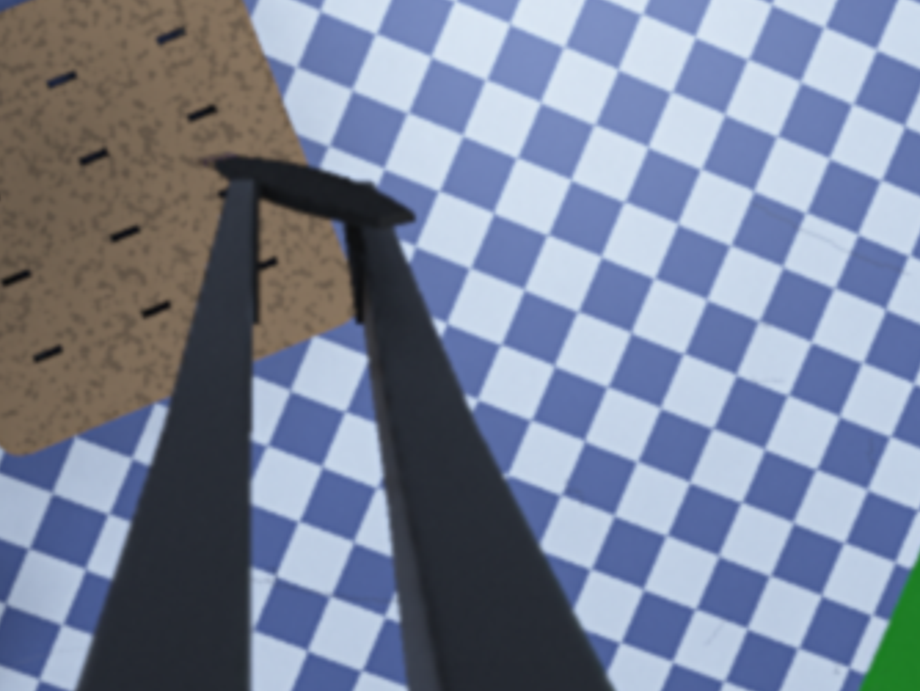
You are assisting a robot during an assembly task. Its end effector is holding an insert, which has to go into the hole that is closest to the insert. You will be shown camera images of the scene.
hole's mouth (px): (202, 113)
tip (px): (212, 157)
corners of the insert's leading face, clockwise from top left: (195, 157), (228, 151), (229, 158), (197, 164)
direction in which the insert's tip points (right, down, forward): [-0.28, 0.01, 0.96]
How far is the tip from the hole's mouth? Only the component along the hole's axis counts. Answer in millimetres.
Can't tell exactly when looking along the axis: probably 29 to 58 mm. A side view would settle it.
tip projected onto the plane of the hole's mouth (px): (196, 110)
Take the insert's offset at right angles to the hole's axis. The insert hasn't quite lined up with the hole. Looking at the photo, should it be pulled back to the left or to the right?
It should be pulled back to the right.
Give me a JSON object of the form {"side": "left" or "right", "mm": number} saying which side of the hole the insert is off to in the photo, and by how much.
{"side": "left", "mm": 1}
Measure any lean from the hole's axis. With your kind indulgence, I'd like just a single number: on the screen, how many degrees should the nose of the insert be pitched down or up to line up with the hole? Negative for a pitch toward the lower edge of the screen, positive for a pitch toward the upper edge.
+4°
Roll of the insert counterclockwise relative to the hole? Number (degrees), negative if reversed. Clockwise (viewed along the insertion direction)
-13
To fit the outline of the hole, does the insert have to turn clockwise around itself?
no
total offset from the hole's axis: 1 mm
